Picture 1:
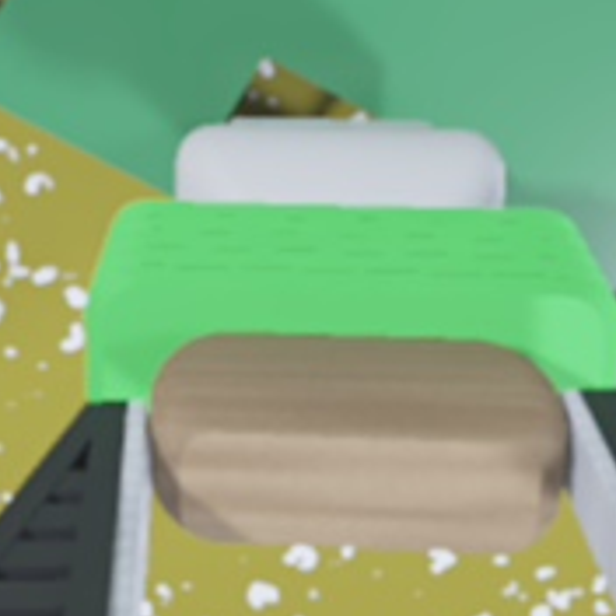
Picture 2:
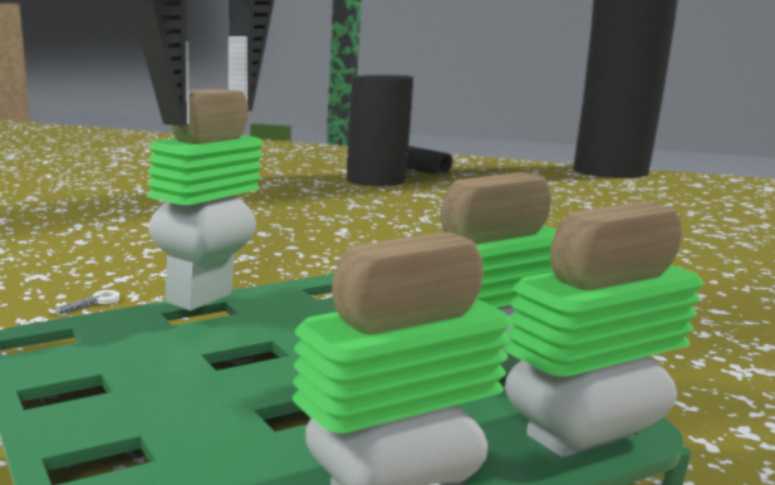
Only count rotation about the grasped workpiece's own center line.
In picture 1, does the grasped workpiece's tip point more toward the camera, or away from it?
away

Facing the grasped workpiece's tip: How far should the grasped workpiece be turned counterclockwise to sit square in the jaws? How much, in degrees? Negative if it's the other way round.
-1.7

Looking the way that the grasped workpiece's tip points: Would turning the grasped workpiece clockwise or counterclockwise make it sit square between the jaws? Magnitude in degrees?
counterclockwise, 1.7°
